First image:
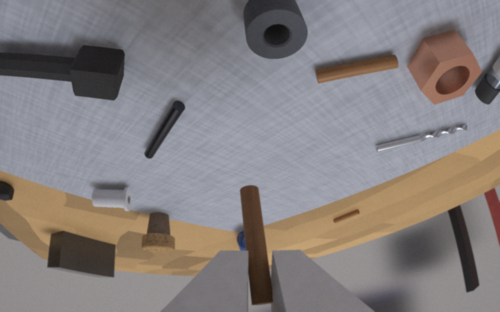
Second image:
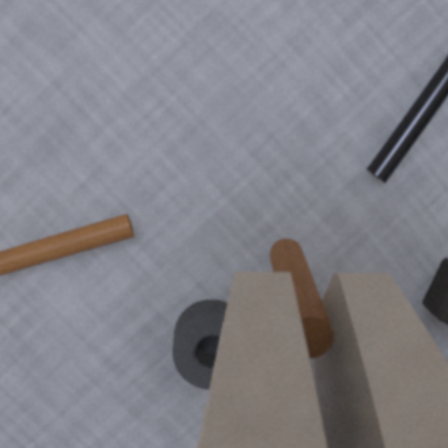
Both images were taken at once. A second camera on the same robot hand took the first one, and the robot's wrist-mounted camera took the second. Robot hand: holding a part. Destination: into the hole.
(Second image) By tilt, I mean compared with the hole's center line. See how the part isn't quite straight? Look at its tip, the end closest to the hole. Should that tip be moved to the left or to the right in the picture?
Left
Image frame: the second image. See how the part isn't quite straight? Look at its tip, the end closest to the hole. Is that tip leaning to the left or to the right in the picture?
Right
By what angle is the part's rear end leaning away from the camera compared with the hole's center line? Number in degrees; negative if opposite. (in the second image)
5
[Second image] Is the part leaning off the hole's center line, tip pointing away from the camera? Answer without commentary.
no
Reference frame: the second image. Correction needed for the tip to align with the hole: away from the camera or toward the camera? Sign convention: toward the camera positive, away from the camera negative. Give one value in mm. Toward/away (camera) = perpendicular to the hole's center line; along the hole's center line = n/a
-24
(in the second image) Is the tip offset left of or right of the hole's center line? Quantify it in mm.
right, 17 mm
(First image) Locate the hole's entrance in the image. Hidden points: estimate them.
(277, 35)
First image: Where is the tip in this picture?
(249, 189)
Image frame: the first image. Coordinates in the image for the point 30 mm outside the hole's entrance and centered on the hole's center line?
(298, 125)
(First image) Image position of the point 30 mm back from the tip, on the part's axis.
(262, 298)
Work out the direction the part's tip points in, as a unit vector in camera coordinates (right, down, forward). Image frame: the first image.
[-0.10, -0.81, 0.58]
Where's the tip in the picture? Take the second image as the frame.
(286, 254)
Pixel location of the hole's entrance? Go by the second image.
(212, 352)
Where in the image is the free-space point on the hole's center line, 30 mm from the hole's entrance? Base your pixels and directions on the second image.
(216, 412)
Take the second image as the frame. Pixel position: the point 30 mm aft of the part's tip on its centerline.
(309, 333)
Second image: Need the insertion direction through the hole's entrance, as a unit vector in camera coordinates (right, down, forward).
[0.08, -0.28, 0.96]
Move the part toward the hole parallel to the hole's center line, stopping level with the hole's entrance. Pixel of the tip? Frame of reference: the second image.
(266, 222)
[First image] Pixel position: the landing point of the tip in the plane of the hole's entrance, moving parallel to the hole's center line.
(242, 103)
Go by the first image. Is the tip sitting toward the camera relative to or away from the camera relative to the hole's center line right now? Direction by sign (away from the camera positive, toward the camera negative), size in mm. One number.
26
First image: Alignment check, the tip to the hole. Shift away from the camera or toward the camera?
toward
